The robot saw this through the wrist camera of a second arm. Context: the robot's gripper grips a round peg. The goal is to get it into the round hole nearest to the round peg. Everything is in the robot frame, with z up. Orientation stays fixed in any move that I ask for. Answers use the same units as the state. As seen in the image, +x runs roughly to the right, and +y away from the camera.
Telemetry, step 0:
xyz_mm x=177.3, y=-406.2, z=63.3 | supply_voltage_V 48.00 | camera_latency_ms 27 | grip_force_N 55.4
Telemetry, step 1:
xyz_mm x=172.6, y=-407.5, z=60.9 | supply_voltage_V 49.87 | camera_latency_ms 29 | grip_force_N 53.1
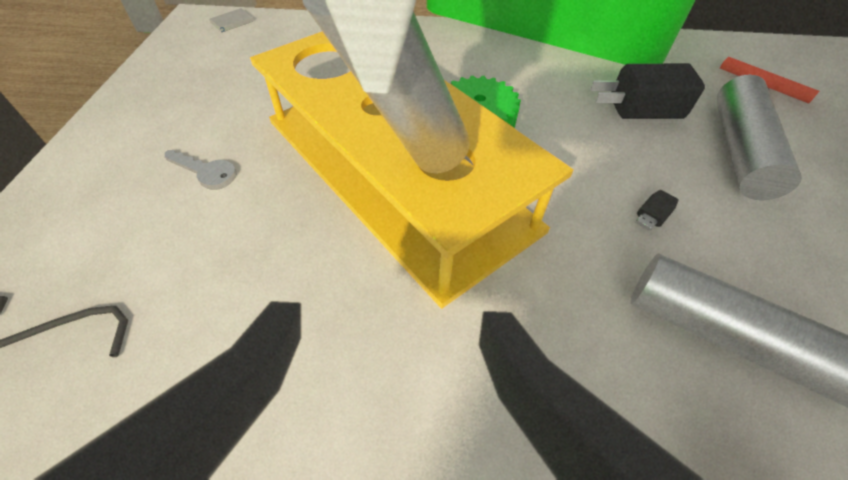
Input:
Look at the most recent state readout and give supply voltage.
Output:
49.87 V
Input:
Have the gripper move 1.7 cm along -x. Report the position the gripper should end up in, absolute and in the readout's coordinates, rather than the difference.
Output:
x=155.6, y=-407.5, z=60.9
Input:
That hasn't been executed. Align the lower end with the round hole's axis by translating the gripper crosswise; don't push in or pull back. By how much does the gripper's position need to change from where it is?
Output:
x=2.6, y=-0.2, z=0.0
